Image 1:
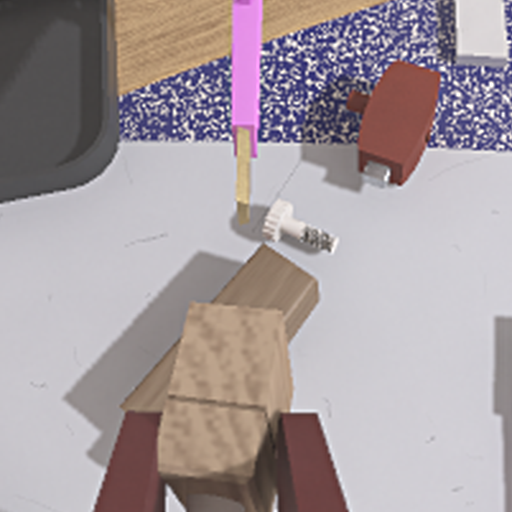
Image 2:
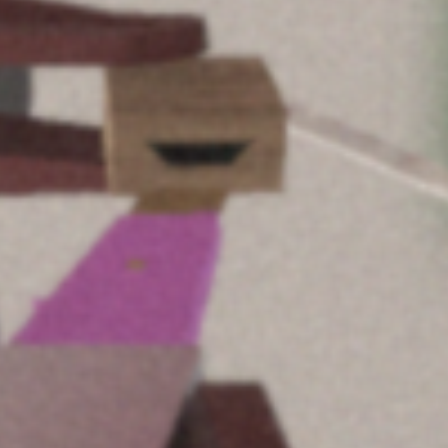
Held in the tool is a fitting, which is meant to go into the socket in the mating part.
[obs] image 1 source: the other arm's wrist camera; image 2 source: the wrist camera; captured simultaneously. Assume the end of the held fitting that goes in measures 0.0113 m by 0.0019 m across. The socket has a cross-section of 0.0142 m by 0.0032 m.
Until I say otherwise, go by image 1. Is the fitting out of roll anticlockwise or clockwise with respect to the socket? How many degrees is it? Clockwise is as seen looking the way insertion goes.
anticlockwise, 6°
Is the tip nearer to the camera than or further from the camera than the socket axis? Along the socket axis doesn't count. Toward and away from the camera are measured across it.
nearer
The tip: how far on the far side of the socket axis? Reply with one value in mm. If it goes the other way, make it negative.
-3.1
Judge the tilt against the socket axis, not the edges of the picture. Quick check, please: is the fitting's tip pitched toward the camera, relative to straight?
No
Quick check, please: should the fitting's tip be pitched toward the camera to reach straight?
Yes
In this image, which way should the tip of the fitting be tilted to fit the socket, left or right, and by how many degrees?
Left, 10 degrees
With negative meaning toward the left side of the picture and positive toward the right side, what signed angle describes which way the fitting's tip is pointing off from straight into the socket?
+10°
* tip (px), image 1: (243, 213)
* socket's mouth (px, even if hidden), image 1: (246, 348)
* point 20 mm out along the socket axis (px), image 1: (268, 239)
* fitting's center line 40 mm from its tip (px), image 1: (247, 13)
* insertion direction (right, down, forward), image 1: [-0.18, 0.83, -0.53]
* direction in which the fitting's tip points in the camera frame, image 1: [-0.02, 0.95, -0.31]
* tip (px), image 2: (188, 195)
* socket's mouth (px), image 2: (199, 153)
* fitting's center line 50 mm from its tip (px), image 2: (96, 367)
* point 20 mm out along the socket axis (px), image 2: (217, 217)
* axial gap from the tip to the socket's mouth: 21.9 mm
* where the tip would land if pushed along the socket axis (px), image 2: (171, 128)
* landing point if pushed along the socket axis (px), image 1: (216, 332)
